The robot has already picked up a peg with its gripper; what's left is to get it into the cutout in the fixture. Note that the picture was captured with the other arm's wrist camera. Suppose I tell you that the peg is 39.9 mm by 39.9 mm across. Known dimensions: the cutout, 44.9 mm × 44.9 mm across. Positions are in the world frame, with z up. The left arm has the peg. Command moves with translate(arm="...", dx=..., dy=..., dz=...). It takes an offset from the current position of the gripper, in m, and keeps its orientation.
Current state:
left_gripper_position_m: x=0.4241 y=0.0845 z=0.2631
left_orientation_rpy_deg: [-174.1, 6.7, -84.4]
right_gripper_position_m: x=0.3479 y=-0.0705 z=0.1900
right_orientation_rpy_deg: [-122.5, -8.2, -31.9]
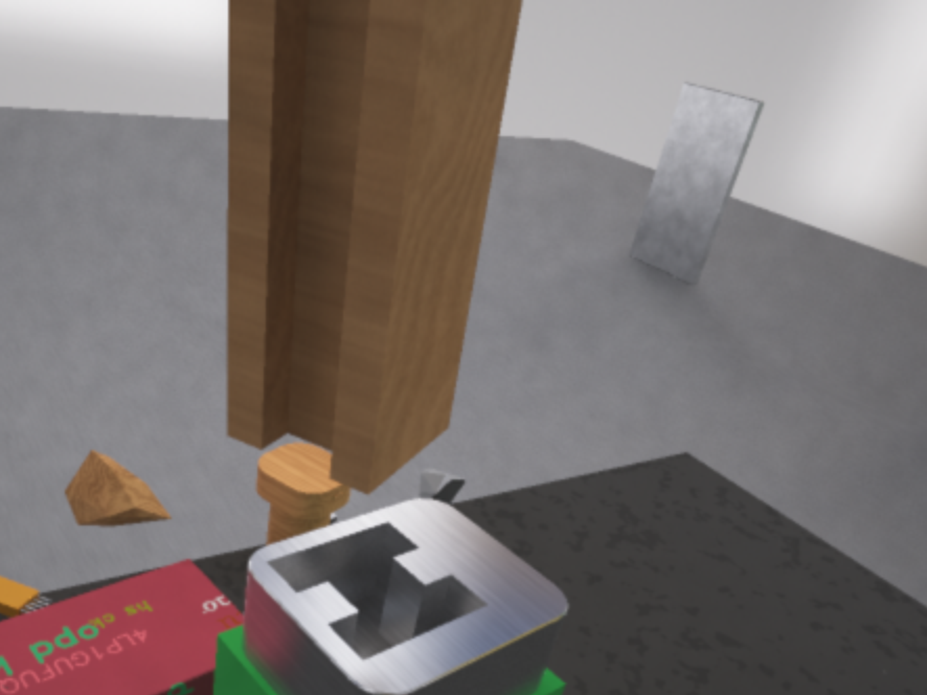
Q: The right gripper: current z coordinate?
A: 0.1900 m
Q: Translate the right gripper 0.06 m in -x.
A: translate(arm="right", dx=-0.0600, dy=0.0000, dz=0.0000)
